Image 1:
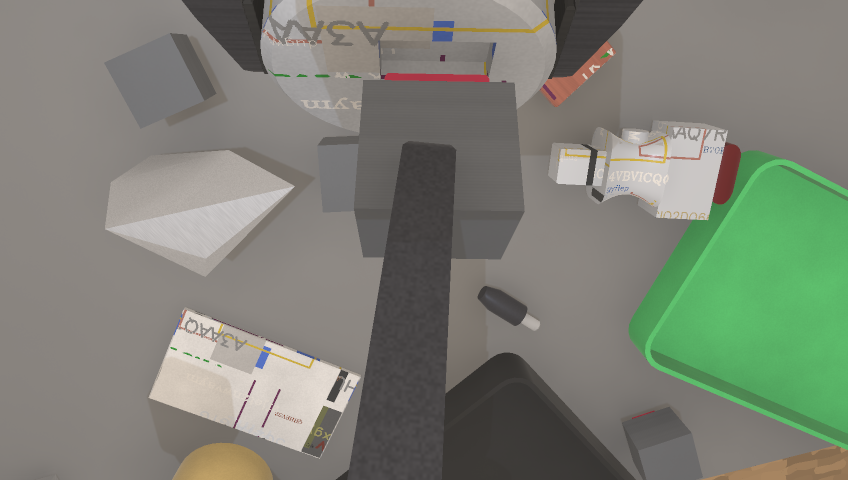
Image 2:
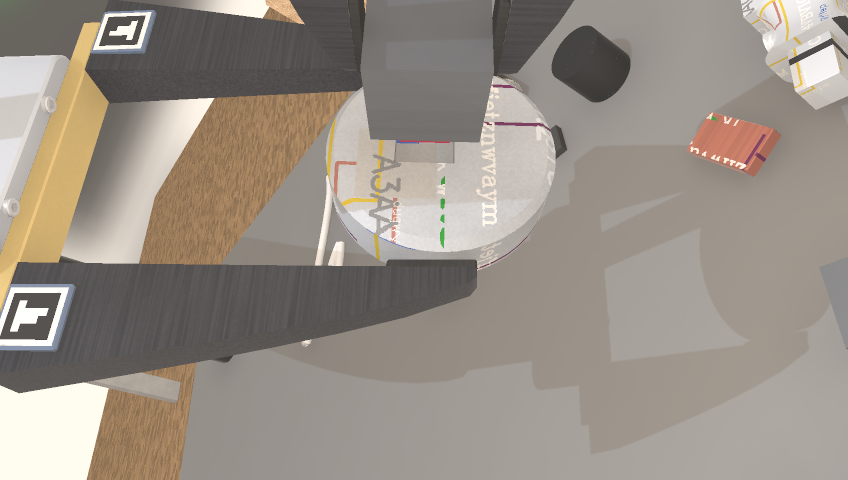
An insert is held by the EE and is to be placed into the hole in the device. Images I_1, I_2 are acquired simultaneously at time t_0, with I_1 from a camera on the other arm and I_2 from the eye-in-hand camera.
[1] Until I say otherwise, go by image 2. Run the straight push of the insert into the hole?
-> Yes. It's lined up and straight, so slide it straight in.
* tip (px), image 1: [435, 90]
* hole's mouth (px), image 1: [435, 64]
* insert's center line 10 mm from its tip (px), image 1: [435, 136]
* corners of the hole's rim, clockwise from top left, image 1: [378, 40], [496, 42], [486, 86], [380, 84]
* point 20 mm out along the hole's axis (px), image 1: [435, 155]
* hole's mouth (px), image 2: [425, 127]
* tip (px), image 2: [425, 112]
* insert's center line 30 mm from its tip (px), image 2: [428, 21]
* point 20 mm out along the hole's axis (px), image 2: [426, 73]
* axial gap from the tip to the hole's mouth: 6.0 mm
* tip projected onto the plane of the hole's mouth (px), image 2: [425, 127]
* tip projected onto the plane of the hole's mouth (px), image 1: [435, 64]
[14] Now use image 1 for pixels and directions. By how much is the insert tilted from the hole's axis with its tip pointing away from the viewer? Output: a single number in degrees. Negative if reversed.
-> 0
